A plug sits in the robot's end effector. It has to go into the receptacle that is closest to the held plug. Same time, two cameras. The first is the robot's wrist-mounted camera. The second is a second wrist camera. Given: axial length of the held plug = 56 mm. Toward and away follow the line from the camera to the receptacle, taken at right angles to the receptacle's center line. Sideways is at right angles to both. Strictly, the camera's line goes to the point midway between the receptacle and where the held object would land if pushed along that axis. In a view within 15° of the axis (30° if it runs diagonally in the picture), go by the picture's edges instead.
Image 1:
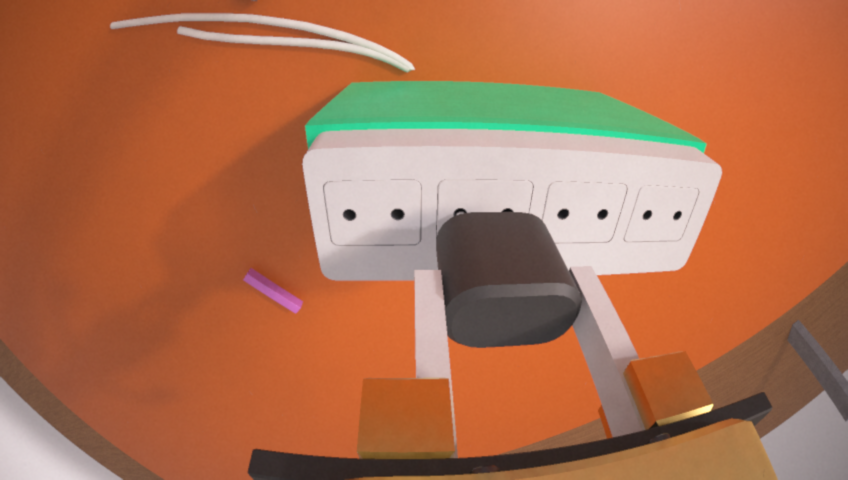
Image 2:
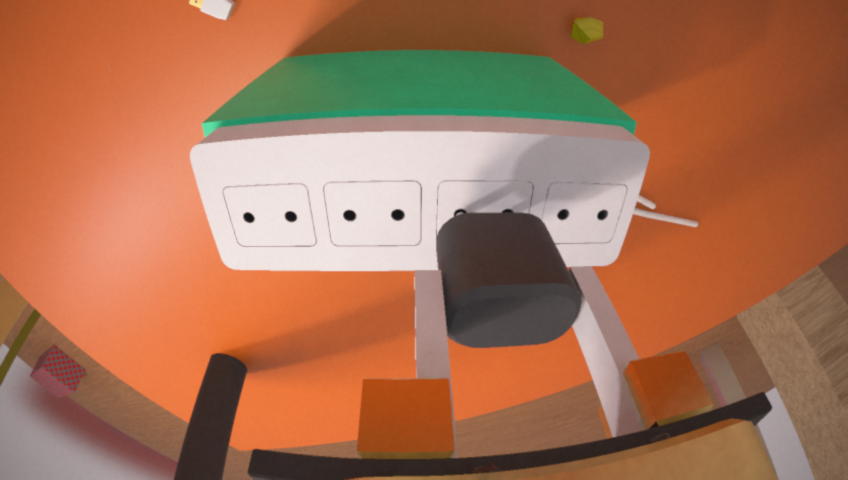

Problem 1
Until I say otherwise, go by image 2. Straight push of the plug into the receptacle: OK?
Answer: Yes. It's lined up and straight, so slide it straight in.
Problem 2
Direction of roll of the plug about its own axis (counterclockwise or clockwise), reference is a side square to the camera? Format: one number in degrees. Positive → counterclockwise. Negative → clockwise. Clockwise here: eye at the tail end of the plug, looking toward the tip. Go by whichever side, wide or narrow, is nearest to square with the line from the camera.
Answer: -20
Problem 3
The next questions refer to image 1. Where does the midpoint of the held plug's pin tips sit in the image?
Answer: (484, 216)
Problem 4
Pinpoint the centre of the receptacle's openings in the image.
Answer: (484, 213)
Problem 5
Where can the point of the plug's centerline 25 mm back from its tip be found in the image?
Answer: (496, 255)
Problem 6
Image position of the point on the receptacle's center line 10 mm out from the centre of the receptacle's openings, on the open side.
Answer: (488, 227)
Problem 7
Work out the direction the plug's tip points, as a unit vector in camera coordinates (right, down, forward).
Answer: [-0.01, -0.57, 0.82]
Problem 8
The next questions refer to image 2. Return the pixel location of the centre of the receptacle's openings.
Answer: (484, 214)
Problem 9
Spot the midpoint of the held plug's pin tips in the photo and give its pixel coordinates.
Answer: (484, 216)
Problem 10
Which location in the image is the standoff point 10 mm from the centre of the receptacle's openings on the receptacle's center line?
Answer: (488, 228)
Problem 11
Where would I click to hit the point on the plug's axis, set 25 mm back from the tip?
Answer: (496, 255)
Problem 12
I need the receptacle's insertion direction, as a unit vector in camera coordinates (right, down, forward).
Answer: [-0.01, -0.57, 0.82]
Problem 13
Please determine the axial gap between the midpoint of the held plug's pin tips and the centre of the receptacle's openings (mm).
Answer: 1.7
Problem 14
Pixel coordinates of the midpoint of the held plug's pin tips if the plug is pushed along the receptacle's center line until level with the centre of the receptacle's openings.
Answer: (484, 214)
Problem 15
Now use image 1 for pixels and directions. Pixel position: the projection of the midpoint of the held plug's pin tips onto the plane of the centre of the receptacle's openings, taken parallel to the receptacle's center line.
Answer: (484, 214)
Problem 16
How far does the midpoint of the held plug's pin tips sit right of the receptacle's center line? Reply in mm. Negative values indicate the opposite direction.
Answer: 0.0
